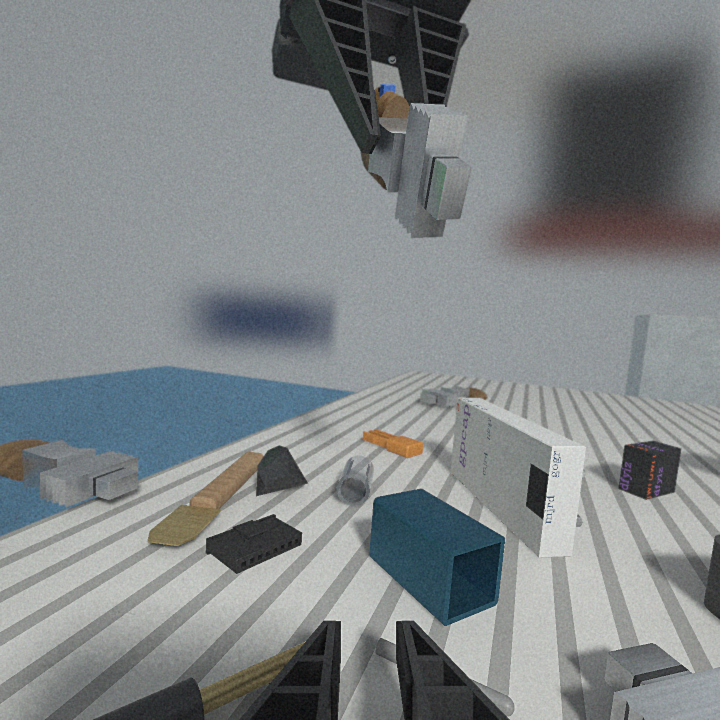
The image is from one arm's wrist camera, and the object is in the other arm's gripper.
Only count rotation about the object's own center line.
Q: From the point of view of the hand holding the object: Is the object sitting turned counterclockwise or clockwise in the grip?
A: Clockwise
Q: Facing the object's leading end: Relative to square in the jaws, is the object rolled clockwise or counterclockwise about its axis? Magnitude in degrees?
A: Counterclockwise, 9.4°
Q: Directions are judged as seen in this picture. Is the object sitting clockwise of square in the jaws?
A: No
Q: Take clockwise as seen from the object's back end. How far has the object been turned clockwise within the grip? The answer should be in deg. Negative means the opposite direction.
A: 9.4
